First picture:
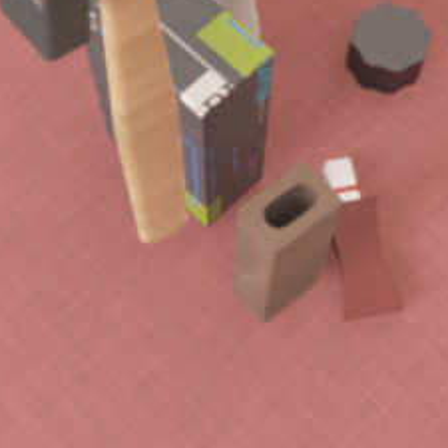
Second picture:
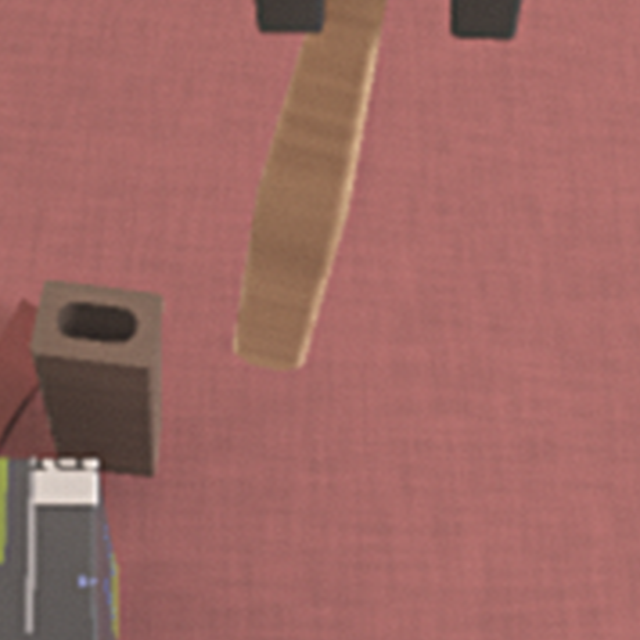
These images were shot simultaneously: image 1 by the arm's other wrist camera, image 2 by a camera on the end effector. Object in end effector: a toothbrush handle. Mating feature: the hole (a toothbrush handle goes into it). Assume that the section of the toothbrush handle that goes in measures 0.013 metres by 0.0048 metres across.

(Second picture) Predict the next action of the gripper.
Turn the toothbrush handle 6.2° counterclockwise, as seen from its rear end. Shift the toothbrush handle 33 mm left and 13 mm to the far side. Then slide it straight in.
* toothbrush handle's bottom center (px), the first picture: x=164, y=231
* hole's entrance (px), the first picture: x=290, y=205
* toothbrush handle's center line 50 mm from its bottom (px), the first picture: x=148, y=129
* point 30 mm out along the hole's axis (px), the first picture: x=300, y=152
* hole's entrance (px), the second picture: x=96, y=322
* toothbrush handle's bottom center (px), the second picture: x=266, y=360
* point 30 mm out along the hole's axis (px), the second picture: x=89, y=244
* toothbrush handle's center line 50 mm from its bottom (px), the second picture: x=298, y=215
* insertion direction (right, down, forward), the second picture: [-0.29, 0.38, 0.88]
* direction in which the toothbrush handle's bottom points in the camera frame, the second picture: [-0.29, 0.38, 0.88]
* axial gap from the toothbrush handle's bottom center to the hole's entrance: 13 mm
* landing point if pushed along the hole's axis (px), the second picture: x=260, y=389
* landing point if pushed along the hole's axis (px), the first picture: x=167, y=251
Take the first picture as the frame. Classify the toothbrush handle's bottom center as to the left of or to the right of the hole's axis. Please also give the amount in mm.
left, 32 mm
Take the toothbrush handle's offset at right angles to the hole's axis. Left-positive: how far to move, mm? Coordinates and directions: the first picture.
-32 mm
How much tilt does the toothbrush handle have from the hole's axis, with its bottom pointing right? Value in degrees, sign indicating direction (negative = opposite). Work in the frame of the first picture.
0.0
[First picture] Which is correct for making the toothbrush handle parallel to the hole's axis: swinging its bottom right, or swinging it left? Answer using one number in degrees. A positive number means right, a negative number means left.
0.0
